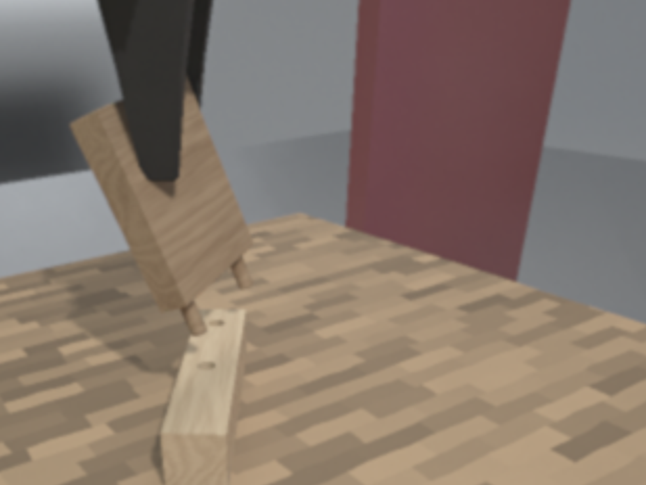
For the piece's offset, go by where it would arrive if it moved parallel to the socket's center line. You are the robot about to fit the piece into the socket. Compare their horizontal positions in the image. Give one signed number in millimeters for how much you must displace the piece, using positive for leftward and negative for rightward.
+5.5 mm
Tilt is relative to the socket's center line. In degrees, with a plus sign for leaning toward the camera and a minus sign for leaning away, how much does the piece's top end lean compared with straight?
-5°
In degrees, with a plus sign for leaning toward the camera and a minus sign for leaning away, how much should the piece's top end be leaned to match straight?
+5°
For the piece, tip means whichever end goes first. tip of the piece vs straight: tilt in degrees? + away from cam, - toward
-5°
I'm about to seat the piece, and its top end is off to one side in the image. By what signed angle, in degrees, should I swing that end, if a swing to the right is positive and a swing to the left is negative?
21°
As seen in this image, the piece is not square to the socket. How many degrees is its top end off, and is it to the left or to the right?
21 degrees, to the left
